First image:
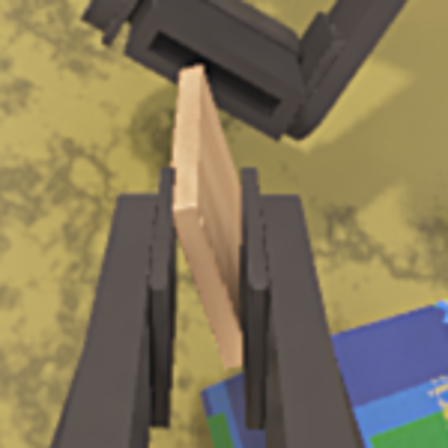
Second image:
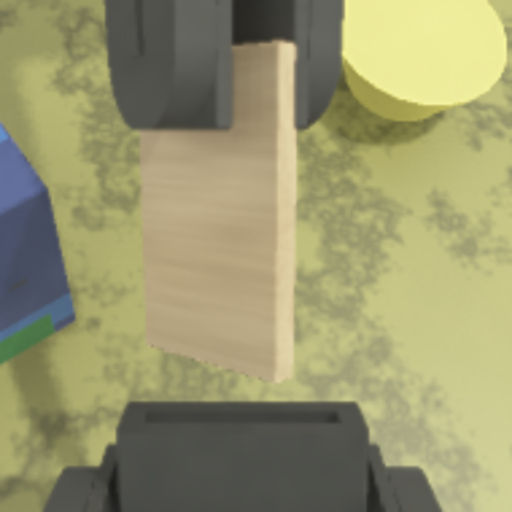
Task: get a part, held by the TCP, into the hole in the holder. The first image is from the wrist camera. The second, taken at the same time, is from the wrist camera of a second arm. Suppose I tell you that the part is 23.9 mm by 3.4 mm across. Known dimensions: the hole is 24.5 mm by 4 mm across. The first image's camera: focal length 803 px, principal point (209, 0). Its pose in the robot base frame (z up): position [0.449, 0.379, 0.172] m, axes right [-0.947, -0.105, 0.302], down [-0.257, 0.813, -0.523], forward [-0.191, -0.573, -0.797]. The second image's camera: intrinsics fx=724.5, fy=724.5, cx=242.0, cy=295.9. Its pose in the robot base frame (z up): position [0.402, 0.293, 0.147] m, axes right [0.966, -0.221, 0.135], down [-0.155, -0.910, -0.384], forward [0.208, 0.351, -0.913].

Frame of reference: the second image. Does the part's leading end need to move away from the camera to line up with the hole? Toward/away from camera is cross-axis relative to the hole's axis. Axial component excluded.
no
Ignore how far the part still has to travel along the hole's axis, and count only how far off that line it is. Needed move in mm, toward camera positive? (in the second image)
7 mm
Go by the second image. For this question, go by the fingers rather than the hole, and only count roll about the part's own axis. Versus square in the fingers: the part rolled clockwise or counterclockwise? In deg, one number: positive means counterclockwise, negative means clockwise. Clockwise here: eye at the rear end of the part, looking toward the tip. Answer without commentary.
+17
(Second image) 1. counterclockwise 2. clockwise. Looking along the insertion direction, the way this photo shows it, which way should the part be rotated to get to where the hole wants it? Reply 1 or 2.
1
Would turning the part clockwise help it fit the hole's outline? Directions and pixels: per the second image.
No.
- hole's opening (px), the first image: (215, 75)
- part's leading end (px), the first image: (211, 131)
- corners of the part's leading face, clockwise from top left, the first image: (180, 70), (201, 65), (241, 189), (222, 194)
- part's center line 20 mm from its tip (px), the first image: (211, 198)
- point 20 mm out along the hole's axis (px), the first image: (215, 131)
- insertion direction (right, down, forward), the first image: [0.00, -0.32, 0.95]
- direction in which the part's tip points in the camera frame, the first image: [0.00, -0.32, 0.95]
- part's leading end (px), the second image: (214, 360)
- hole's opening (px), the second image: (242, 416)
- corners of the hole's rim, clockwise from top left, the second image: (147, 410), (337, 410), (341, 423), (143, 423)
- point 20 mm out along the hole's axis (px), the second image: (242, 260)
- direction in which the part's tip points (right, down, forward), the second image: [0.00, 0.97, 0.23]
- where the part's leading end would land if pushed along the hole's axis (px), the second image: (214, 396)
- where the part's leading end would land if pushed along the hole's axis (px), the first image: (211, 117)
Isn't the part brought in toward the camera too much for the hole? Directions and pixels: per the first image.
No
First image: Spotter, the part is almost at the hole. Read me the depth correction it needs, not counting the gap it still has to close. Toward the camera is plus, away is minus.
+8 mm
